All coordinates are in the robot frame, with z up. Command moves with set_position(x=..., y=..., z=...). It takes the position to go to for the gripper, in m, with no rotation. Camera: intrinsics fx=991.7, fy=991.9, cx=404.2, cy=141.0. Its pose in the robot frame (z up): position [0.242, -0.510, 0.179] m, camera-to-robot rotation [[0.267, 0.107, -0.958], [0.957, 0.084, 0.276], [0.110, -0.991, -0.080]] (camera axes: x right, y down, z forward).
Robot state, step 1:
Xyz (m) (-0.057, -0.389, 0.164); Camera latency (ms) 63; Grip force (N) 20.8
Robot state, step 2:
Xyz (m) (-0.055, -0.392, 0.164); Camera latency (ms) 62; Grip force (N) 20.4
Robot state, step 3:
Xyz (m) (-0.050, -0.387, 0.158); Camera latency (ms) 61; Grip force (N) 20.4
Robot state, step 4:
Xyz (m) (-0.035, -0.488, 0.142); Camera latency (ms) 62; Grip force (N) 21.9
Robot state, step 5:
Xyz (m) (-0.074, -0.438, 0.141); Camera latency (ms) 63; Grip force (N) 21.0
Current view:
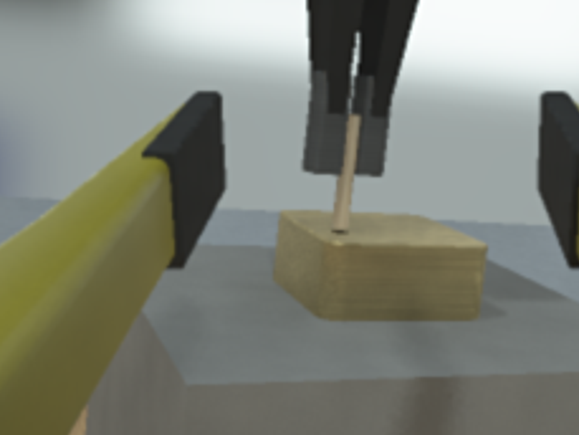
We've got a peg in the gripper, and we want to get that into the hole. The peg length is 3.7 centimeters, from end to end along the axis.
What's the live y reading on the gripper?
-0.438
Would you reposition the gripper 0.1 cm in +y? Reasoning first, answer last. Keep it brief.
Now at (-0.074, -0.438, 0.141)
Move by (0.000, 0.001, 0.000)
x: -0.074 + 0.000 = -0.074
y: -0.438 + 0.001 = -0.437
z: 0.141 + 0.000 = 0.141
So: set_position(x=-0.074, y=-0.437, z=0.141)
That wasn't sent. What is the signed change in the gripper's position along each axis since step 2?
(-0.019, -0.046, -0.023)
